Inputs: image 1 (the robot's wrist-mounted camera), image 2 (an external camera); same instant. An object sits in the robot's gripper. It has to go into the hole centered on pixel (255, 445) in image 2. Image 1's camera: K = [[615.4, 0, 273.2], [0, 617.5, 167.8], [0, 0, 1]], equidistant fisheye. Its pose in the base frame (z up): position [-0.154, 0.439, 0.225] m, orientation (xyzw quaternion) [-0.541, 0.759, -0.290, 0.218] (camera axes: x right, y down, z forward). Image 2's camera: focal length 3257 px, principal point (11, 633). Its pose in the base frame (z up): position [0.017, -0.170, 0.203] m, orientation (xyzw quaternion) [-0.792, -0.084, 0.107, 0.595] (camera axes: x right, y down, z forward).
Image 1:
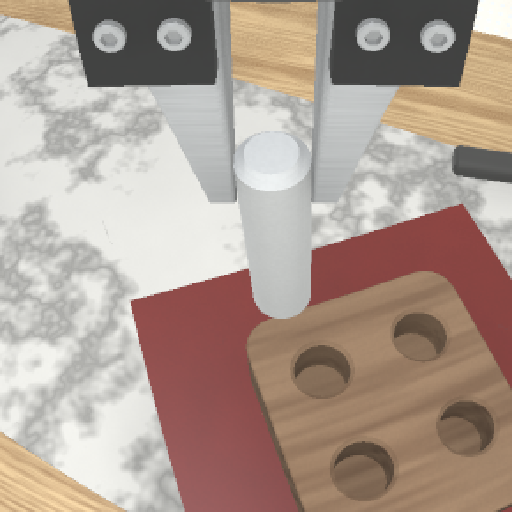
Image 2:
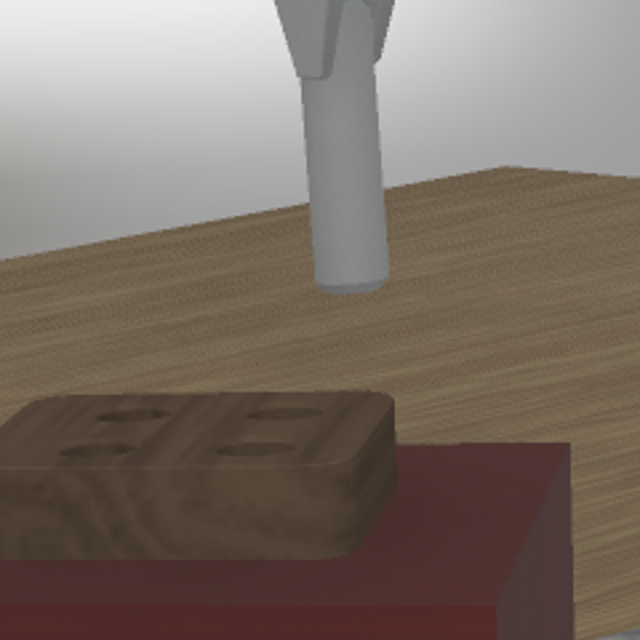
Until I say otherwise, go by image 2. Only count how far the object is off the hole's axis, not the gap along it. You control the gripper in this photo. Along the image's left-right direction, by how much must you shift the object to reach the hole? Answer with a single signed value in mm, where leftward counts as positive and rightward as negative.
+18.7 mm
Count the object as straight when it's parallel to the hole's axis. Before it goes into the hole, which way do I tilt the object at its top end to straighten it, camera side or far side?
Camera side
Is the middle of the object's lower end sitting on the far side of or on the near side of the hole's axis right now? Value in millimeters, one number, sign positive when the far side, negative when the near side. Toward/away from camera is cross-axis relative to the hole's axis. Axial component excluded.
32.2
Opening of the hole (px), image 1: (421, 333)
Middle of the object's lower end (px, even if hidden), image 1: (282, 296)
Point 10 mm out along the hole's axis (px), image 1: (428, 316)
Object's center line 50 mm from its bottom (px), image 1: (272, 160)
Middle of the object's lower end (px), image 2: (353, 290)
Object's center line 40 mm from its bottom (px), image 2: (337, 69)
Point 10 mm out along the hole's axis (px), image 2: (252, 389)
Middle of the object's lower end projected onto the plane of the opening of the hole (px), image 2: (357, 402)
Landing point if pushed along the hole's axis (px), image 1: (282, 336)
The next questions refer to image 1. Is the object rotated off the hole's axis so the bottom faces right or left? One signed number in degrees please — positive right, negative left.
1
